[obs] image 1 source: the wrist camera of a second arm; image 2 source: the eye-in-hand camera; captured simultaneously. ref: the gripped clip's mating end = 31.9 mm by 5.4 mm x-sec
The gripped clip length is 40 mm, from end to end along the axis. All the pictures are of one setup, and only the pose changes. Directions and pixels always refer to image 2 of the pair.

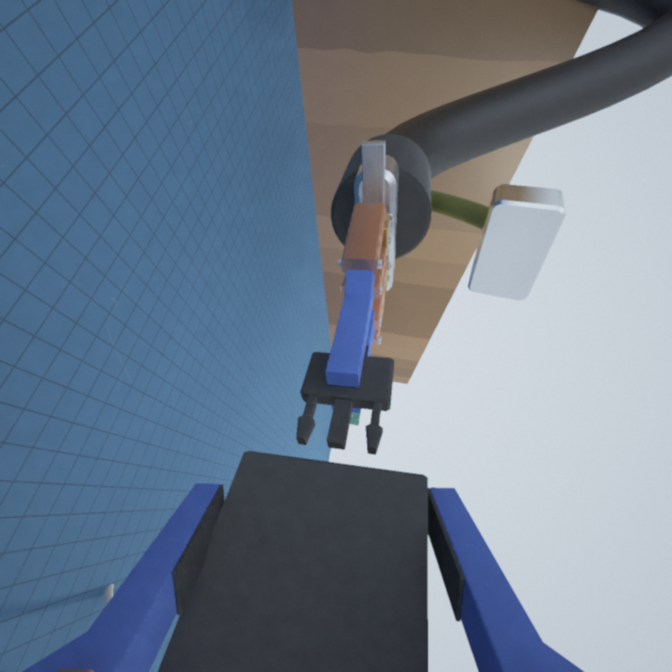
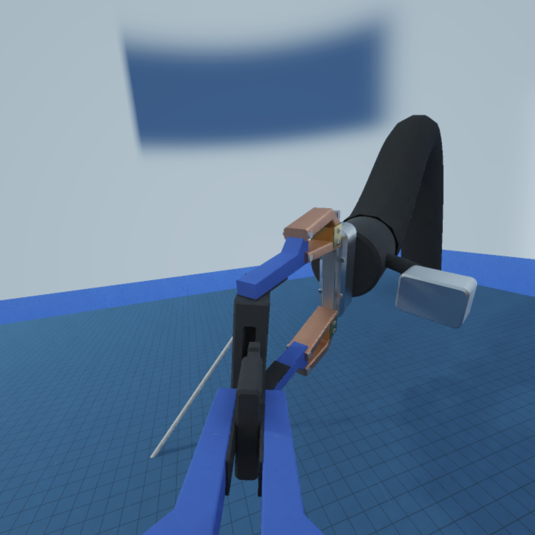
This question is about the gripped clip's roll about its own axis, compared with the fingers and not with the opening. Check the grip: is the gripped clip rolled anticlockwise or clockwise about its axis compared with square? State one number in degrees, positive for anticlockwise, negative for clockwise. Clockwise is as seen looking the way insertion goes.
0
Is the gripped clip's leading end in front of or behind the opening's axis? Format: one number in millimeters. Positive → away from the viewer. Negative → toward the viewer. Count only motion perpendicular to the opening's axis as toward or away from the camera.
2
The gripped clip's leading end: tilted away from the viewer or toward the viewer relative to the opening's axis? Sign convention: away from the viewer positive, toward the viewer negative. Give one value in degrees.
0
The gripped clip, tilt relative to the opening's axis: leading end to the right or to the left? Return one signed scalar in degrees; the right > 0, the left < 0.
0
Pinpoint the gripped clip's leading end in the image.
(254, 369)

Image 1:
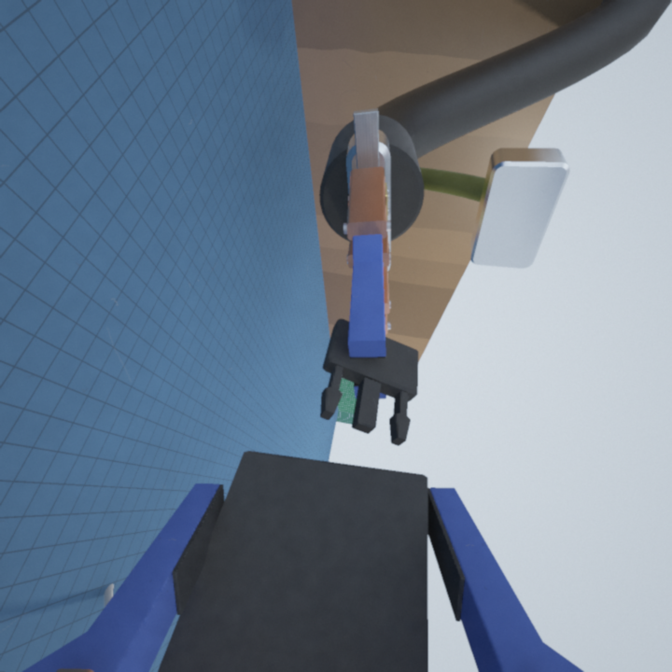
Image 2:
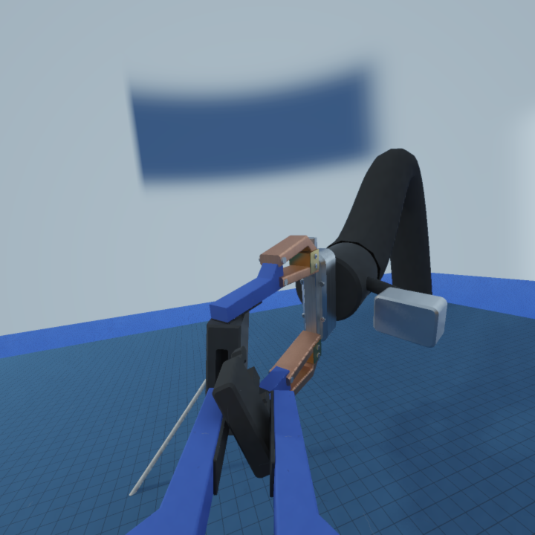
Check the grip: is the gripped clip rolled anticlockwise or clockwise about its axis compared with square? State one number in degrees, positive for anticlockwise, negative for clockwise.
28
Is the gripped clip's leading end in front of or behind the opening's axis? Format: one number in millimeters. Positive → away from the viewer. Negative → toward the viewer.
-12
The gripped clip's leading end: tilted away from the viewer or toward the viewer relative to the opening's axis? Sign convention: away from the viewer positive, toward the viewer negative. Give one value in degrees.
0
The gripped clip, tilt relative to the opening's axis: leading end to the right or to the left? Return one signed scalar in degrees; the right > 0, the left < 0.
0
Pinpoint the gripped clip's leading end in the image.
(252, 373)

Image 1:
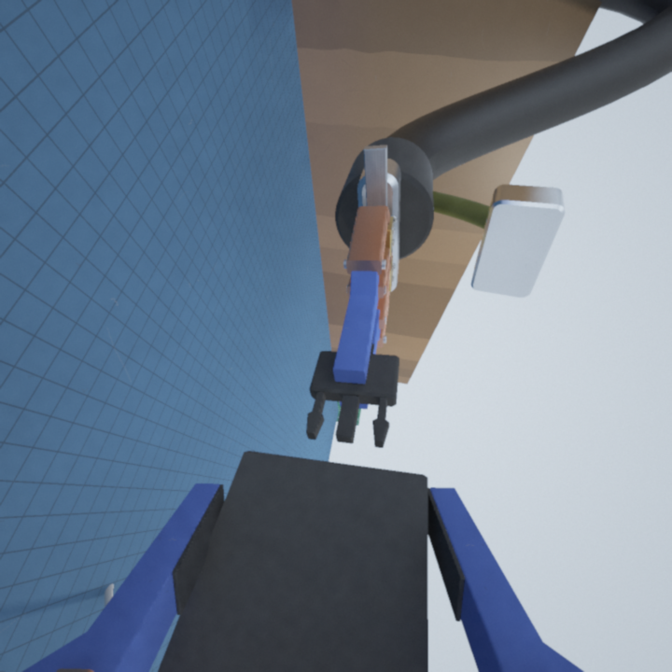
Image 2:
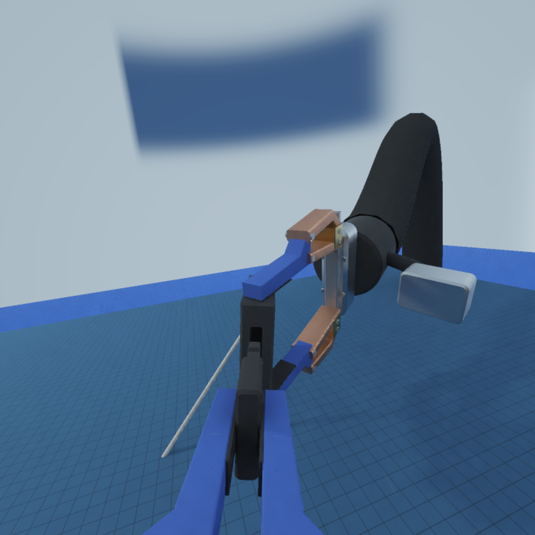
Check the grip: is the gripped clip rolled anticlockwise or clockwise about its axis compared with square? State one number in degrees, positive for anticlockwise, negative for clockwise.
0
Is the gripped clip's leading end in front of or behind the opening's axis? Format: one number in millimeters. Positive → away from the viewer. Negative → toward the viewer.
0
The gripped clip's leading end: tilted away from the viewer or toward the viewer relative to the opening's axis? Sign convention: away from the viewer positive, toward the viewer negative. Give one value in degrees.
0
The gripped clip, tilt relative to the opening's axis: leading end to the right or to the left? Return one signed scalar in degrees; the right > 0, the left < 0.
0
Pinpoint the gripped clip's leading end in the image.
(254, 369)

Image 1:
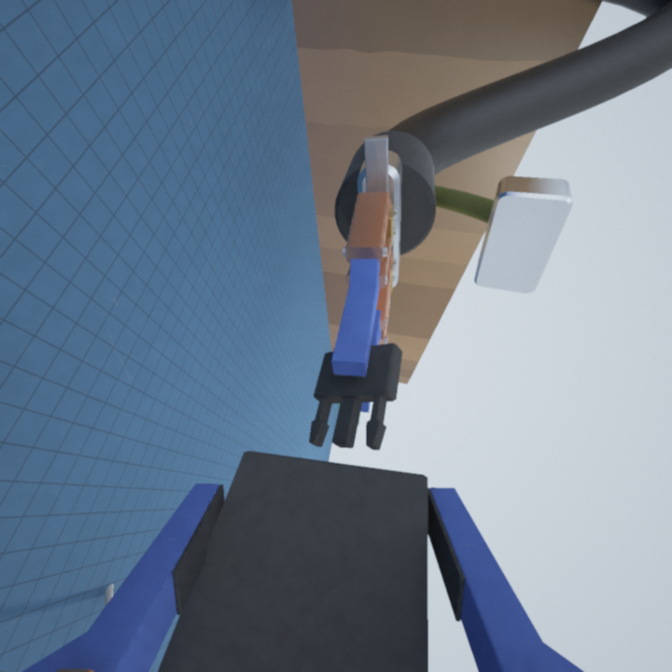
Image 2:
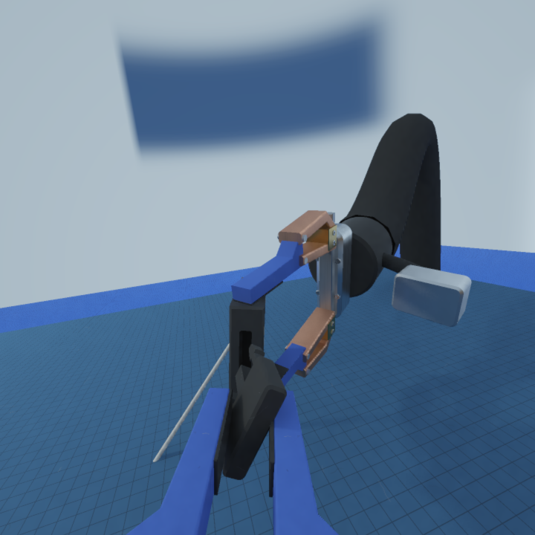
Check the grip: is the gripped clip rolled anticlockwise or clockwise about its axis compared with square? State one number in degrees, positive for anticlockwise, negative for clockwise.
-25
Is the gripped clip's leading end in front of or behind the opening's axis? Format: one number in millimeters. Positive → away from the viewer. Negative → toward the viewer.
0
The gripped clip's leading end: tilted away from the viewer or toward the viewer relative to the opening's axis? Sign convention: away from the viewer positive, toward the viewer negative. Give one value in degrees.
5
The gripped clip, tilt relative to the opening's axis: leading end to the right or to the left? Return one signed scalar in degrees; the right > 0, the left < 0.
-11
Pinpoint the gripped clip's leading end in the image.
(243, 371)
